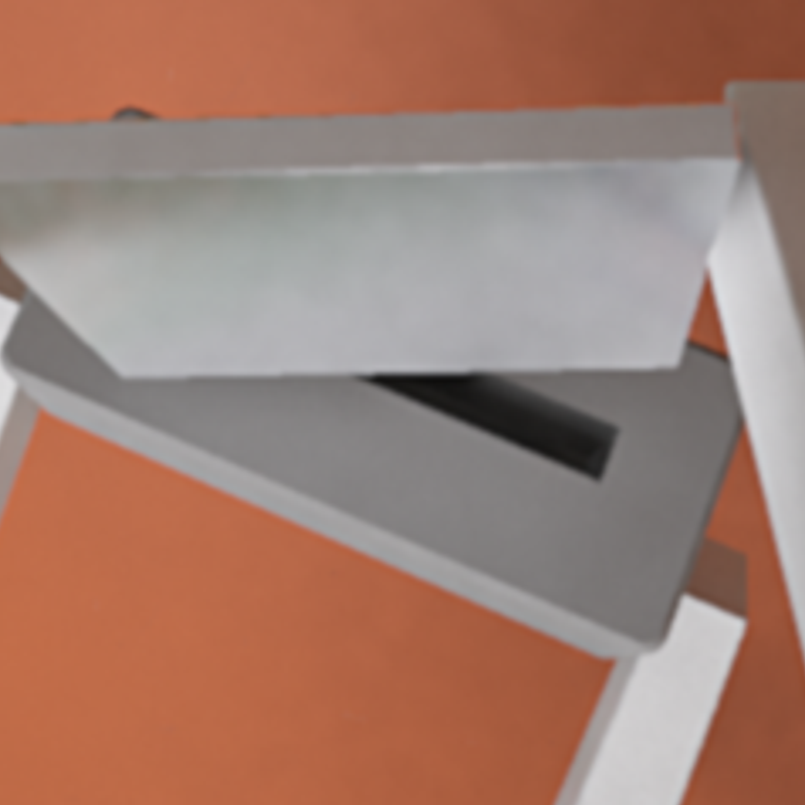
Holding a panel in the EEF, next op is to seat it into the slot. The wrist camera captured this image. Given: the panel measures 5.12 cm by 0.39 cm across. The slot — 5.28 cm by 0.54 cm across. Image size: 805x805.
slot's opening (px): [349, 342]
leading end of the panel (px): [396, 352]
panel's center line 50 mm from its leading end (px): [352, 217]
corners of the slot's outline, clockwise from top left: [107, 208], [621, 427], [600, 483], [83, 260]
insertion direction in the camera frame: [0.00, 0.33, 0.94]
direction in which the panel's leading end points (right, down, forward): [0.09, 0.37, 0.92]
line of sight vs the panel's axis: 11.4°
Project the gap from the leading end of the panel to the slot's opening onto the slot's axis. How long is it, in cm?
Hard to tell when looking along the axis: roughly 0 to 1.7 cm. A look from the side would help.
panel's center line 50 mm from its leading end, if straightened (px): [412, 248]
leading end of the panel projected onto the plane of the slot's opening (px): [395, 357]
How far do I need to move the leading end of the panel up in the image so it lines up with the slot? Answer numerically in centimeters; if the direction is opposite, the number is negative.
0.1
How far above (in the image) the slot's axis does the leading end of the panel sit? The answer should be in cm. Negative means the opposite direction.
-0.1
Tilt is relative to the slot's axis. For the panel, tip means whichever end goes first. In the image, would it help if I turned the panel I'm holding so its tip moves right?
No
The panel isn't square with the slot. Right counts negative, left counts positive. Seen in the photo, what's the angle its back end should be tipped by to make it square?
-4.9°
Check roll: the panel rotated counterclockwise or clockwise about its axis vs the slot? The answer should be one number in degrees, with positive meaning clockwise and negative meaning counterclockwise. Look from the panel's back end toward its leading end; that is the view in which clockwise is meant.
-23.3
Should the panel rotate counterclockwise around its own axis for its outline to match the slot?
no
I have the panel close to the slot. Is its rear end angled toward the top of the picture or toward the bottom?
Top
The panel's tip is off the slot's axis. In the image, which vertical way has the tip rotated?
Down
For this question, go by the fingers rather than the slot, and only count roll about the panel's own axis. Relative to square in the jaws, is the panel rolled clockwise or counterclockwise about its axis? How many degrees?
clockwise, 0.1°
